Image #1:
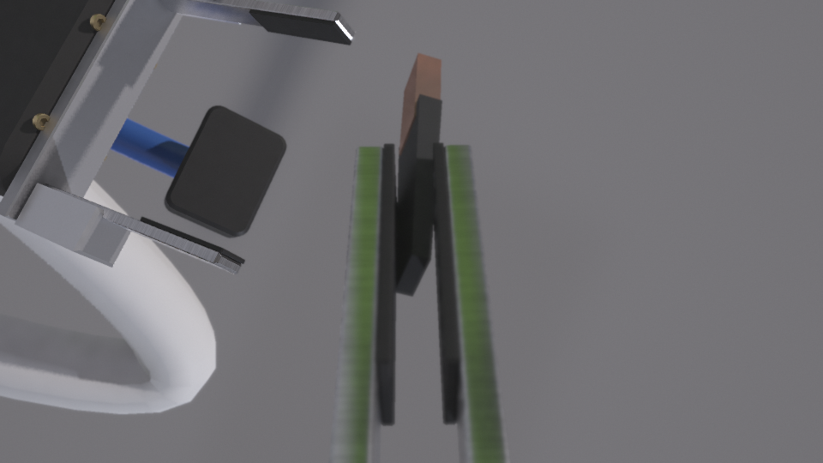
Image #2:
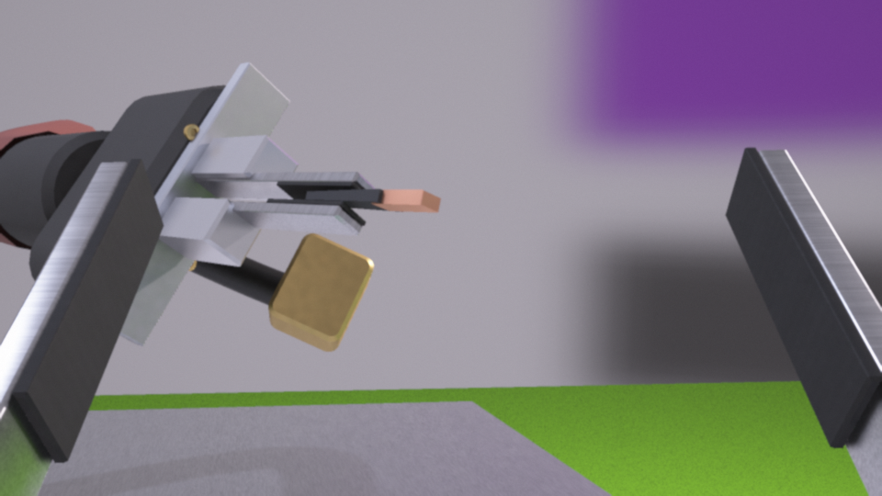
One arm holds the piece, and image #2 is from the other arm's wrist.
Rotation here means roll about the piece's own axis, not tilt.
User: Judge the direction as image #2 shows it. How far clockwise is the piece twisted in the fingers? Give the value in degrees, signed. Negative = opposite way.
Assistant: -18
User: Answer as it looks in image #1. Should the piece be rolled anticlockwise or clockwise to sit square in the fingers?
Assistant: Anticlockwise
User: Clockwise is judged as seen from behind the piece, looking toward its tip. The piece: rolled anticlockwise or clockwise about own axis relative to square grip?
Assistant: Clockwise
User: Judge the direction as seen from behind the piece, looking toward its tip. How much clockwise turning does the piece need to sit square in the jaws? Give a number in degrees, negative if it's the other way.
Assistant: -18
